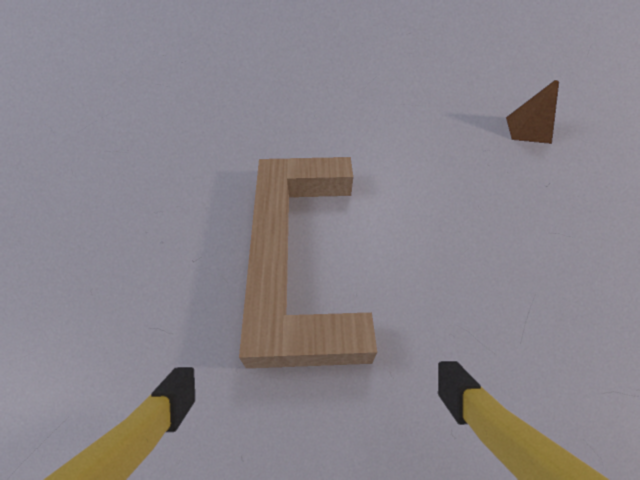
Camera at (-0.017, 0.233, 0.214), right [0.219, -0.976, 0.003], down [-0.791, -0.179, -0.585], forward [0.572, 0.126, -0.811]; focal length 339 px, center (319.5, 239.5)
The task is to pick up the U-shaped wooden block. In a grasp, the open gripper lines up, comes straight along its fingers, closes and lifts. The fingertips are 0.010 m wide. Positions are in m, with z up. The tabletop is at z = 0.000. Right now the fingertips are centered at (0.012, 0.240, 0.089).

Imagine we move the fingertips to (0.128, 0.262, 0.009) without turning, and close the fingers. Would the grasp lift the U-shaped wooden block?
No
